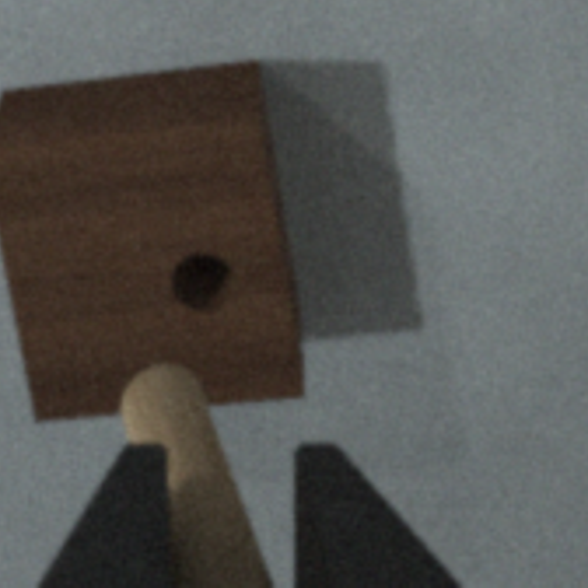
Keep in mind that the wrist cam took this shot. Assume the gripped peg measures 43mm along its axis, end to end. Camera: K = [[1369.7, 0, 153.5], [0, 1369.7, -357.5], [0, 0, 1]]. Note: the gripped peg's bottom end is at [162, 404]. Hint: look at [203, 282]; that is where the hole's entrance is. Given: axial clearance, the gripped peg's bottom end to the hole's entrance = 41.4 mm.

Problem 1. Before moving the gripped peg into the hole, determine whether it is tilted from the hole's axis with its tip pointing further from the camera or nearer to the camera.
further

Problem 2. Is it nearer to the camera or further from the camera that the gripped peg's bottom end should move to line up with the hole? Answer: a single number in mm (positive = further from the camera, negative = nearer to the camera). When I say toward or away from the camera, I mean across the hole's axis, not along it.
14.4

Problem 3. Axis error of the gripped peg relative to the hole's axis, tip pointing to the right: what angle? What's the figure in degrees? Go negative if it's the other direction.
-16

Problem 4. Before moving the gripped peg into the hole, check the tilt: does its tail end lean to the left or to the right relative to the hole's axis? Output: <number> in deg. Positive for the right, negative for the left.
16
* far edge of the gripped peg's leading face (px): [160, 443]
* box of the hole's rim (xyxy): [171, 253, 236, 312]
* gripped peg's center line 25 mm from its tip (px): [220, 585]
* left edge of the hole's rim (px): [171, 279]
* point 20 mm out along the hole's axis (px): [196, 386]
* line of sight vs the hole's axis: 35°
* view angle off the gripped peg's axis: 36°
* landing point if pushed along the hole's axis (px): [184, 183]
